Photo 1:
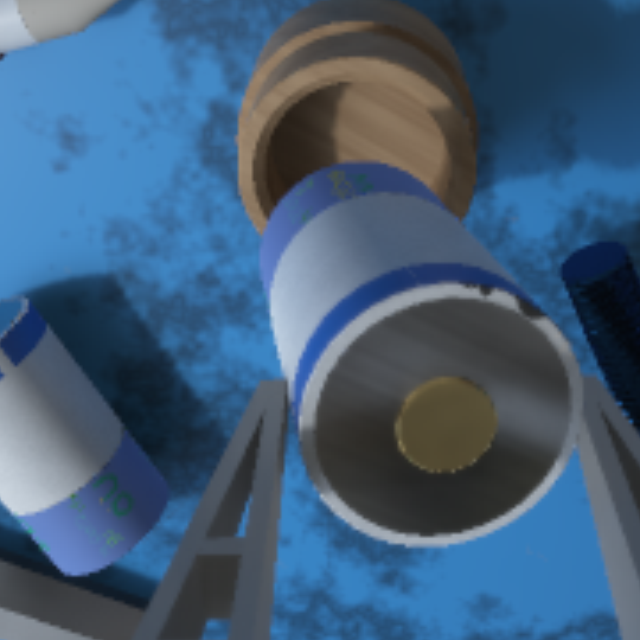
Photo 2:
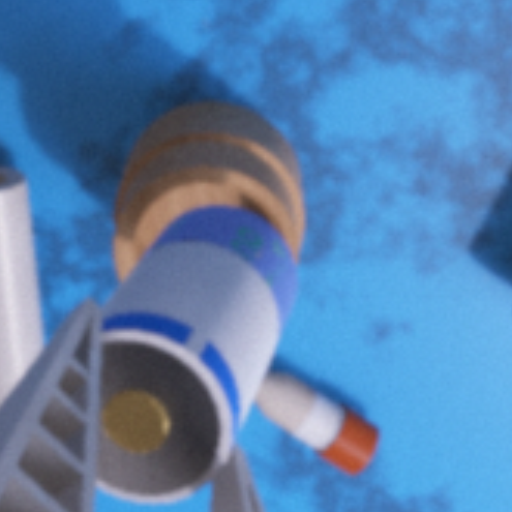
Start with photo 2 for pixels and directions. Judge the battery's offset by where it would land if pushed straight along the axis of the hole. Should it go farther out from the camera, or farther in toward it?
Farther out from the camera, 5 mm.
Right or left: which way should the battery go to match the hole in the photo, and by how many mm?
Left, 5 mm
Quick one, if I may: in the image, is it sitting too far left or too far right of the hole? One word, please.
right
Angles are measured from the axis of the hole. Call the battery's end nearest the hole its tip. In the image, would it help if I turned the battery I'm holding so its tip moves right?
No
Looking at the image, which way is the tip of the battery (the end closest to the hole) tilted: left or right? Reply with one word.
right
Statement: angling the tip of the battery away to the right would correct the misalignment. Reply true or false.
false
